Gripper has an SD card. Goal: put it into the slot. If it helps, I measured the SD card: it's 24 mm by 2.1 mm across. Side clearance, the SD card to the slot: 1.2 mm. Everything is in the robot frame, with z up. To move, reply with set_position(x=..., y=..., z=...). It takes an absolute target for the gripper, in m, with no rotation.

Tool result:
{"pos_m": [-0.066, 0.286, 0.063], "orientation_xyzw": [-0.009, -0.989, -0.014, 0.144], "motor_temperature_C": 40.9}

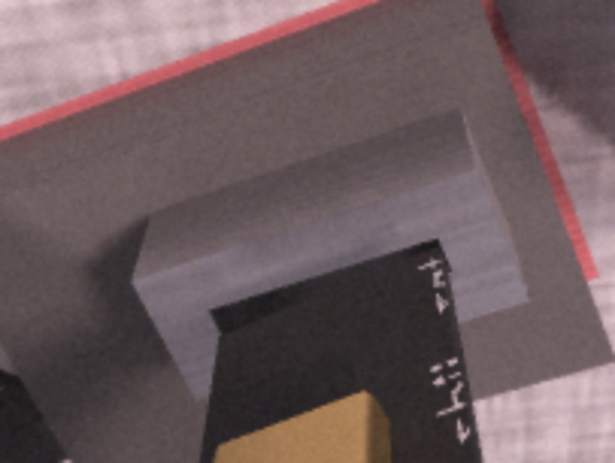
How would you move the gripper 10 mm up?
set_position(x=-0.066, y=0.286, z=0.073)
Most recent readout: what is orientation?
[-0.009, -0.989, -0.014, 0.144]
